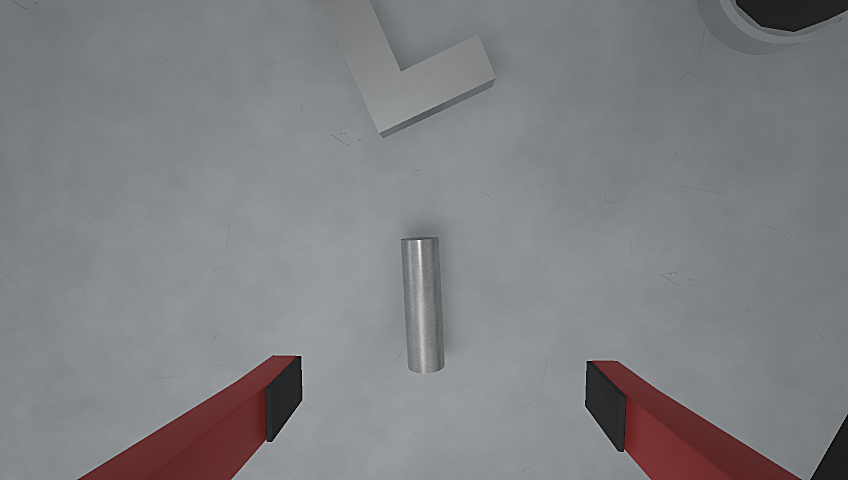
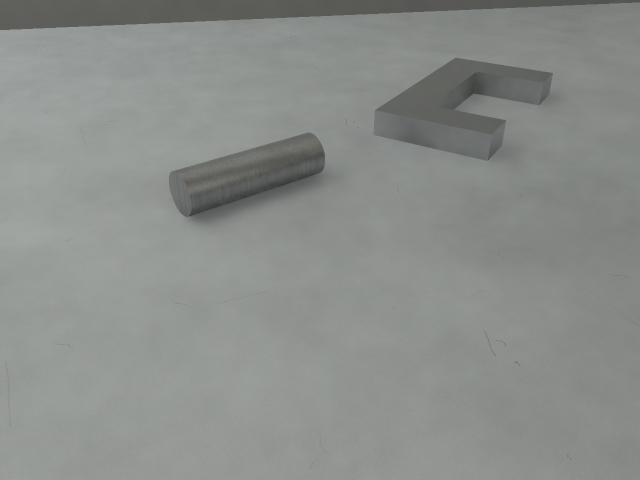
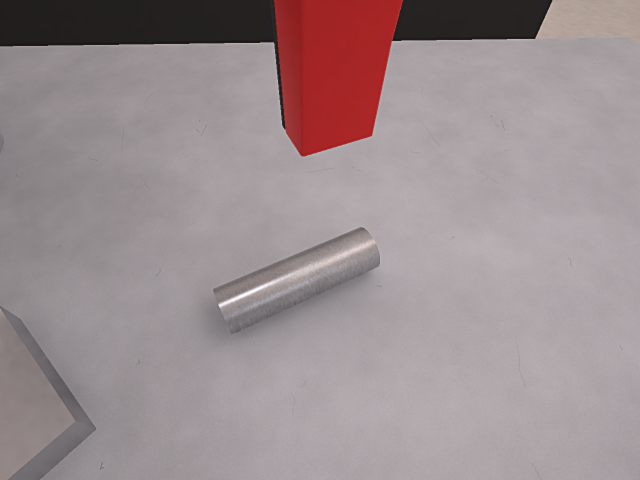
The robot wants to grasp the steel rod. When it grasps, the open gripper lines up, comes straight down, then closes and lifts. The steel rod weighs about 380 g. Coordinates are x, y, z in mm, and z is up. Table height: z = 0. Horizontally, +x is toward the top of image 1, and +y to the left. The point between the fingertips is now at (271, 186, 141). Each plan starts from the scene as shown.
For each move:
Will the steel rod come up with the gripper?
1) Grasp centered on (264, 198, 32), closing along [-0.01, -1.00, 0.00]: No.
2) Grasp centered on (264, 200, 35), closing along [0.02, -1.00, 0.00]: No.
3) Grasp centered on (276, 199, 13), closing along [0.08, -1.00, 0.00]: Yes.
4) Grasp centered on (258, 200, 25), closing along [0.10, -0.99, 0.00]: No.
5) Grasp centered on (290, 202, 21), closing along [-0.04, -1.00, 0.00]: No.
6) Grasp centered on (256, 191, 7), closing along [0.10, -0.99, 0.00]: Yes.
